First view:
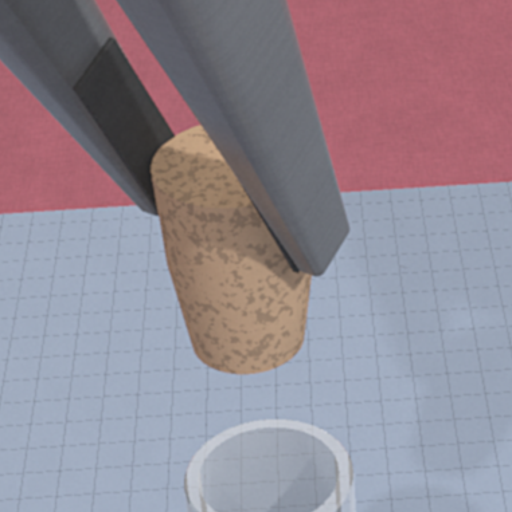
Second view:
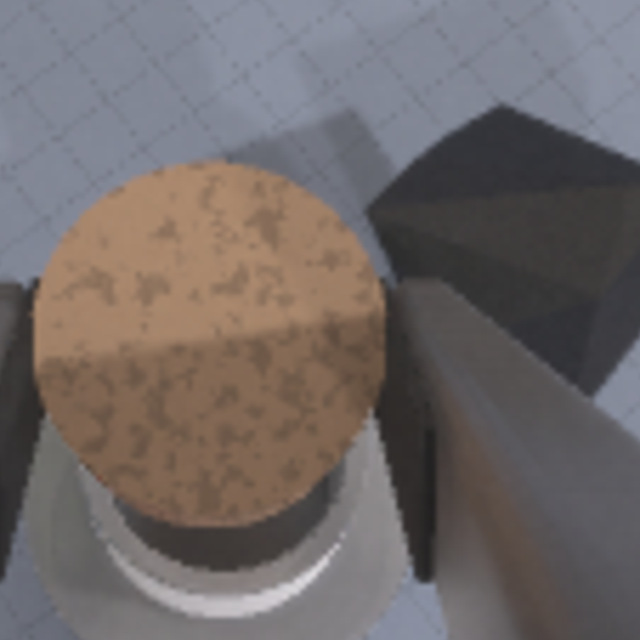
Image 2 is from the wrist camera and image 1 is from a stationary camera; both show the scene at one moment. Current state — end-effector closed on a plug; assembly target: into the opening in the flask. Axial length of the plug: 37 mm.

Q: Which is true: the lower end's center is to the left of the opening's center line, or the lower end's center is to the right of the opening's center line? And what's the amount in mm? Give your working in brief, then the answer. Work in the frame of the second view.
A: Lower end at (209, 407), opening at (223, 447)
Gap along the axis ≈ 31.9 mm
Pushed straight in, it lands at (209, 452)
Its miss has a component of 14.2 px left
Scale that way ≈ 9.51 px/mm
Offset = 14.2 / 9.51 = 1.5 mm
So: left, 1.5 mm
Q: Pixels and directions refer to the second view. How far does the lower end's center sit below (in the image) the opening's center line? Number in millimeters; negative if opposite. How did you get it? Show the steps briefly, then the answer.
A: Lower end at (209, 407), opening at (223, 447)
Gap along the axis ≈ 31.9 mm
Pushed straight in, it lands at (209, 452)
Its miss has a component of 5.2 px toward the bottom of the picture
Scale that way ≈ 9.49 px/mm
Offset = 5.2 / 9.49 = 0.5 mm
So: 0.5
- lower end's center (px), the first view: (248, 337)
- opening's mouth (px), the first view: (268, 474)
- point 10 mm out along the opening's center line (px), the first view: (265, 433)
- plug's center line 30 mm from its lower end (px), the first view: (235, 196)
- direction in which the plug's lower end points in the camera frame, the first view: [0.04, 0.86, 0.51]
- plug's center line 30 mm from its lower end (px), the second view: (209, 351)
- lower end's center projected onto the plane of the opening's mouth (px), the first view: (260, 473)
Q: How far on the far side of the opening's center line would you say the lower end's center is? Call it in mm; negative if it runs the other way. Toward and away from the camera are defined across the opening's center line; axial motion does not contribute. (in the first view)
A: 0.5
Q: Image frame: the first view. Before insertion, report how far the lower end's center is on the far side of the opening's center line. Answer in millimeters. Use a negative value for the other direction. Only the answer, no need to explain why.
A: 0.5
